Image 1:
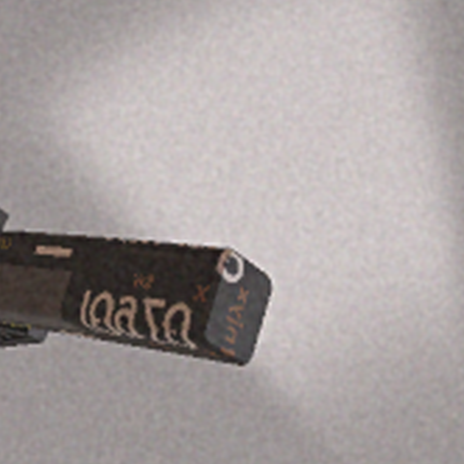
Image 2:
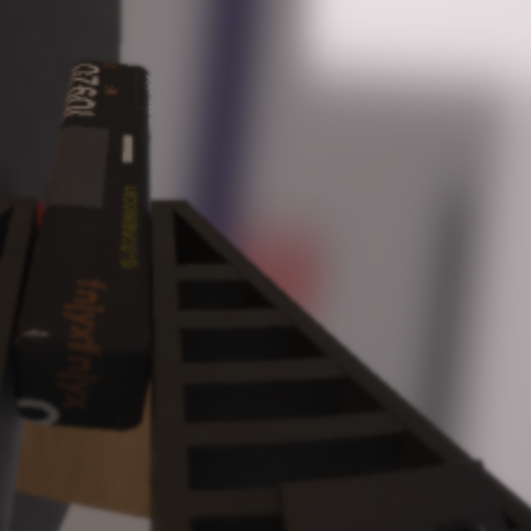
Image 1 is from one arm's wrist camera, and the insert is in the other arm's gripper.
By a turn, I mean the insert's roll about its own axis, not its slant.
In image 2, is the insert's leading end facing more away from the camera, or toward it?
away
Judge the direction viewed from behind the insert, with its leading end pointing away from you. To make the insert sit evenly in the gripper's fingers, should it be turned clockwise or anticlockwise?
anticlockwise
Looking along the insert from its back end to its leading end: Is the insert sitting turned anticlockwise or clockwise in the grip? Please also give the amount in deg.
clockwise, 5 degrees
